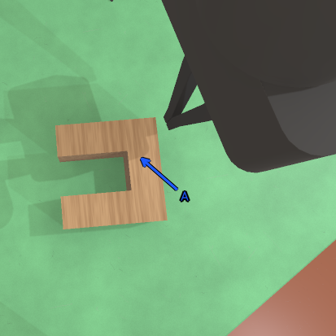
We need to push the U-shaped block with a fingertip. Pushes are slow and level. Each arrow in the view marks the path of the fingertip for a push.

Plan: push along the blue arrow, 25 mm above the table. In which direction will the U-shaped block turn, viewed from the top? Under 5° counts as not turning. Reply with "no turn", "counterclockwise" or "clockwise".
counterclockwise
